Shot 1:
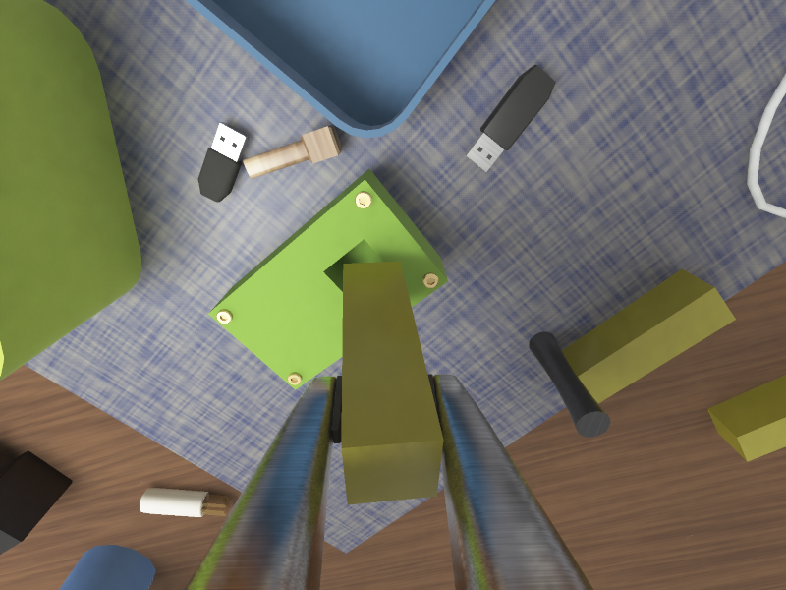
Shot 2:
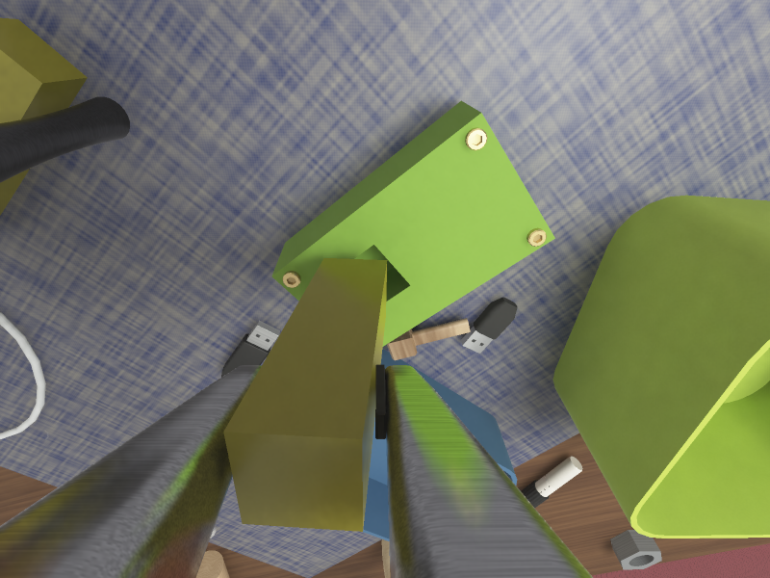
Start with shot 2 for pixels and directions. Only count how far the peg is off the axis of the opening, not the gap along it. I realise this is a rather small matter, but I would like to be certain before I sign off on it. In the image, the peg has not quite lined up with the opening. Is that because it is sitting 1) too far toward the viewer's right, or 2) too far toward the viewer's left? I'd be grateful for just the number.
2
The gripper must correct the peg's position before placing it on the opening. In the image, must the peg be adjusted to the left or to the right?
To the right
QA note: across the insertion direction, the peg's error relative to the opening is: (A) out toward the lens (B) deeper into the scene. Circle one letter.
A
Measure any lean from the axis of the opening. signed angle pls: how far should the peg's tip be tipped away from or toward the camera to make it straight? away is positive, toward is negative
-8°
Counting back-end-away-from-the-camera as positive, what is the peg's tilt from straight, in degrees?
-8 degrees
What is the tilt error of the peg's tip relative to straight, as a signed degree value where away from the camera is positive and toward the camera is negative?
+8°
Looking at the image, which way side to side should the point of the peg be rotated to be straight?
Left
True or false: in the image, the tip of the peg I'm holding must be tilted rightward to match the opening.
False
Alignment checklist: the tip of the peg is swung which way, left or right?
right
